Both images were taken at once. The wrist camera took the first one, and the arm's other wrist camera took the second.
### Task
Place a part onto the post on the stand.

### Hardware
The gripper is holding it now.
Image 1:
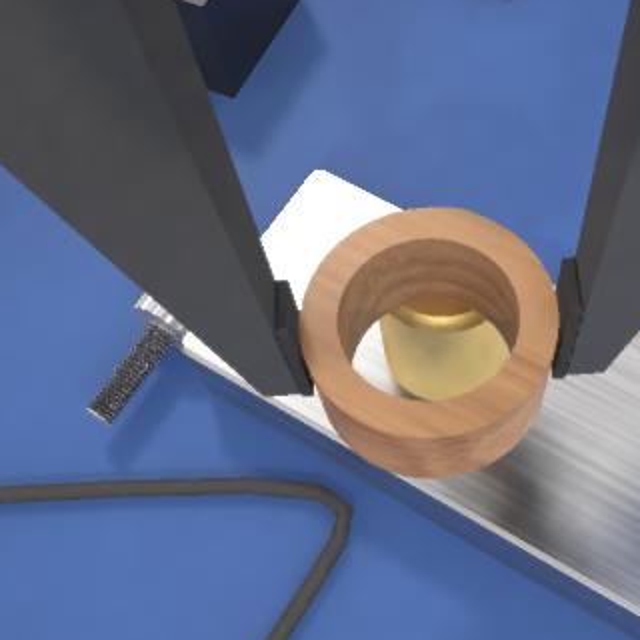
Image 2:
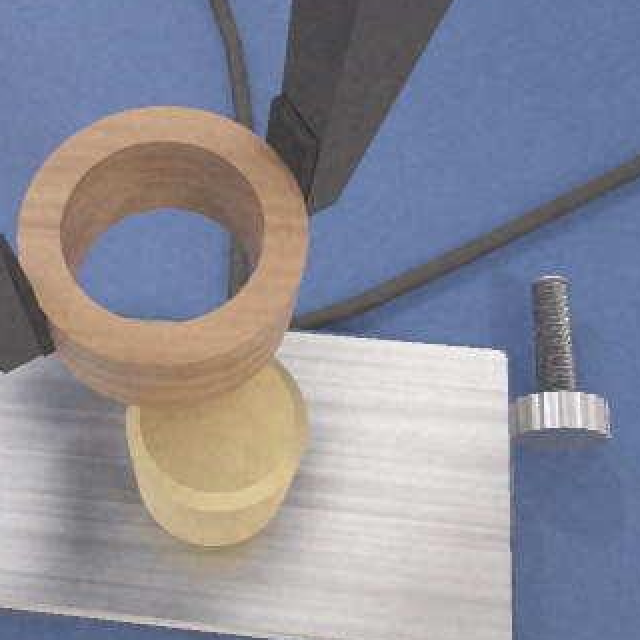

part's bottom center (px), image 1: (431, 371)
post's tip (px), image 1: (443, 262)
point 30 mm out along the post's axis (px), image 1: (438, 113)
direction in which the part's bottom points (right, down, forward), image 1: [0.05, 0.35, 0.94]
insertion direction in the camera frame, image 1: [0.05, 0.35, 0.94]
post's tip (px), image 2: (216, 417)
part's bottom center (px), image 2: (165, 288)
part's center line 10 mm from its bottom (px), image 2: (163, 251)
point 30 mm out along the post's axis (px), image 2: (225, 317)
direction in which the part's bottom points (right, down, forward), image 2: [0.05, 0.35, 0.94]
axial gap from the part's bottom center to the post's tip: 0 mm
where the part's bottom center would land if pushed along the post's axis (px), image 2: (165, 288)
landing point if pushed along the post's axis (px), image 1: (431, 371)
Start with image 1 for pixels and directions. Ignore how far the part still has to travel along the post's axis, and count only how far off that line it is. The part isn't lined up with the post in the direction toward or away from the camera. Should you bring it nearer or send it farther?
Farther
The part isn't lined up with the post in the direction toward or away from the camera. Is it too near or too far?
Too near
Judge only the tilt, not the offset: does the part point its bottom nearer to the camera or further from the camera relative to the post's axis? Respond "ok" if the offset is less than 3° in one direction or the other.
ok
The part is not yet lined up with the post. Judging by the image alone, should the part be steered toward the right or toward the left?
Toward the right
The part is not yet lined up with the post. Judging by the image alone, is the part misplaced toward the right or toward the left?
Toward the left
